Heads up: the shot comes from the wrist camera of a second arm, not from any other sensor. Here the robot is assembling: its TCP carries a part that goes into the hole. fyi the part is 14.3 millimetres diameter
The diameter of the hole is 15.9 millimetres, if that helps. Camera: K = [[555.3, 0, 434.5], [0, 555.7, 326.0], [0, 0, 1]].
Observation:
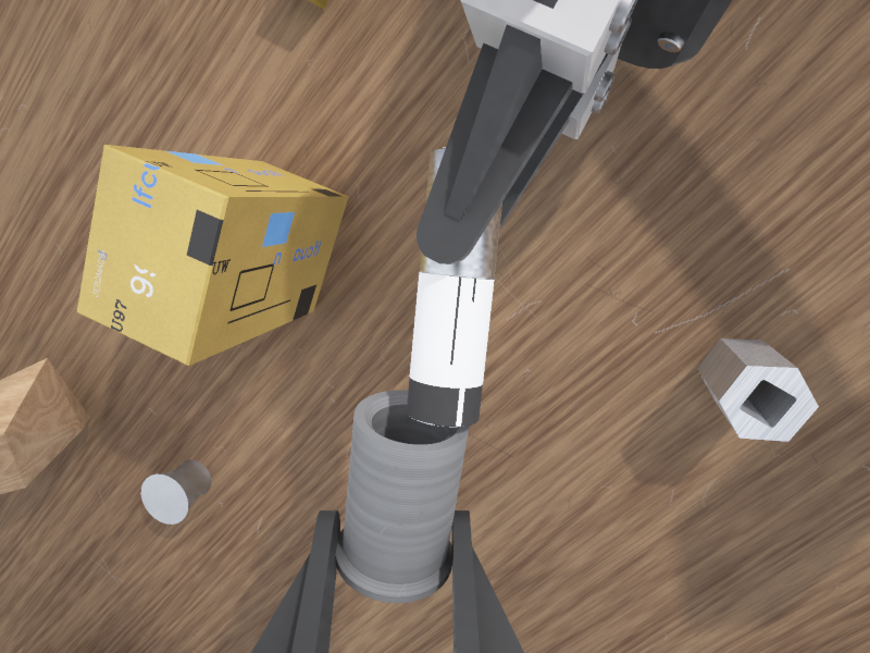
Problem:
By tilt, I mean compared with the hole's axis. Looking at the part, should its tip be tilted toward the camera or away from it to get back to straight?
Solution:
away
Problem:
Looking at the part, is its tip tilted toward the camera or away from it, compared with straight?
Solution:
toward
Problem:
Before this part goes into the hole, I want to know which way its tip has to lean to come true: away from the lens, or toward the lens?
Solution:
Away from the lens
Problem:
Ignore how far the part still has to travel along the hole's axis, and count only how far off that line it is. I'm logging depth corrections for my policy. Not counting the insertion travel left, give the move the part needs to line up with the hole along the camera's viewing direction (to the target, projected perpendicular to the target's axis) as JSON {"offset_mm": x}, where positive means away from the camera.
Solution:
{"offset_mm": 1.0}
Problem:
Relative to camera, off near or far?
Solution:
Near
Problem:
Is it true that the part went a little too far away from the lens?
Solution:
No
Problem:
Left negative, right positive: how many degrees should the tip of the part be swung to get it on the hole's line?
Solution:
-2°
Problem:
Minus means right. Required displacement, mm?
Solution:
5.9 mm
